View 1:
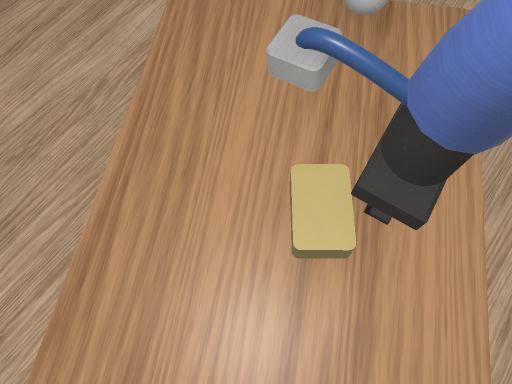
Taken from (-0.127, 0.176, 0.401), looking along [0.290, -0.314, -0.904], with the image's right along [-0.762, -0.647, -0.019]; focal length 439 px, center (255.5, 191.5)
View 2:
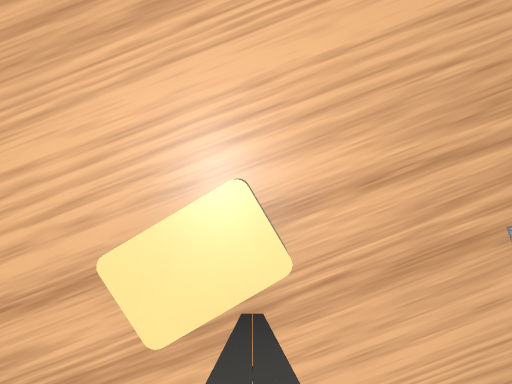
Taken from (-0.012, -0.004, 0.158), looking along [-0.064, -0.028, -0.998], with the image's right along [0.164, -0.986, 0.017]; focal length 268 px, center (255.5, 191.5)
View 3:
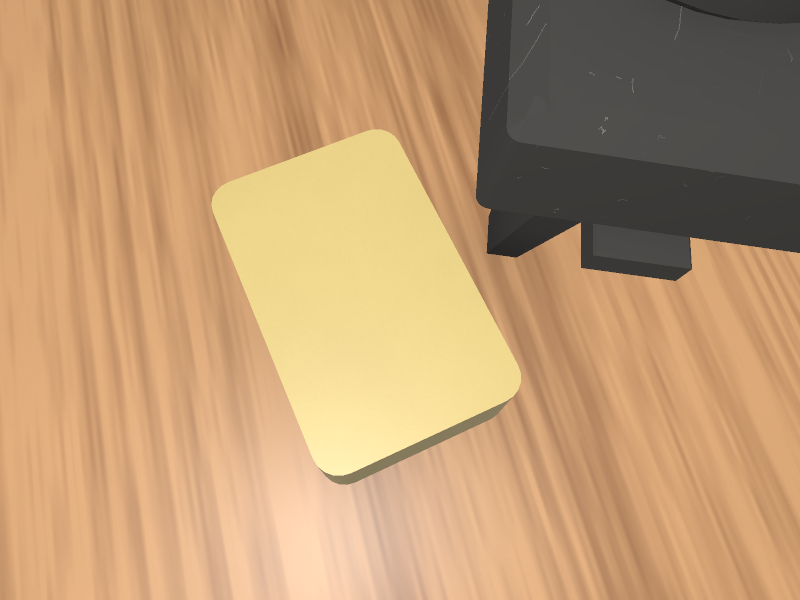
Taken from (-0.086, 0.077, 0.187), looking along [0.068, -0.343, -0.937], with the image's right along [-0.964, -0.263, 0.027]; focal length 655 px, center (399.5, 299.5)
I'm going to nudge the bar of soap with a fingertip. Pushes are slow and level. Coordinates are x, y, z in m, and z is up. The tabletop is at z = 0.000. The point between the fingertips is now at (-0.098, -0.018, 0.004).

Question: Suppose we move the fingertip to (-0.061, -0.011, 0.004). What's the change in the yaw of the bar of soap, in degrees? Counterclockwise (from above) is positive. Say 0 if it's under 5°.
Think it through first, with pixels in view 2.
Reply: The push goes from (252, 319) to (249, 258).
In view 2, it goes mostly up.
The center of mass is at (199, 258). Projected to the push's height, it's at (202, 253).
The push's line passes right of the center of mass.
Pushing up, right of the center of mass, turns it counterclockwise.
Answer: 21
